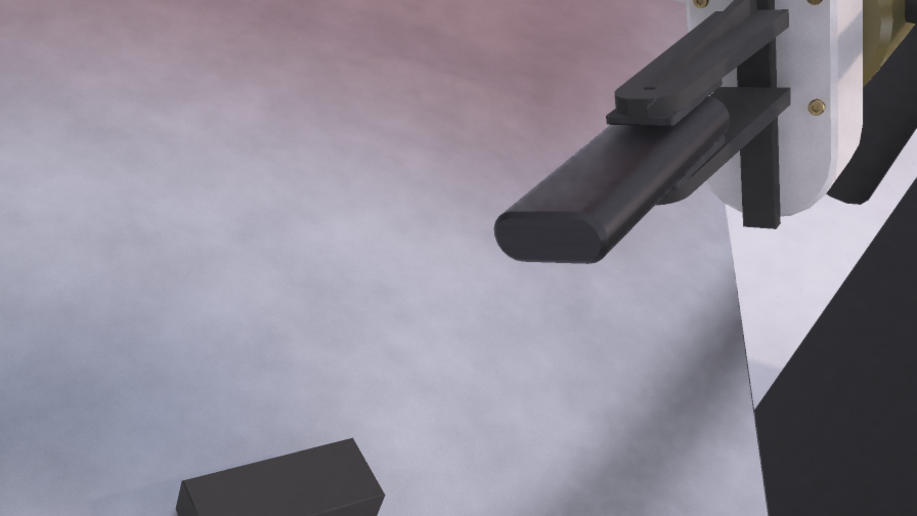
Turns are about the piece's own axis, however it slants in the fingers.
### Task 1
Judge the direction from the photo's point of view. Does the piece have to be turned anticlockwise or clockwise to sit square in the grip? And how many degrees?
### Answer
5 degrees clockwise
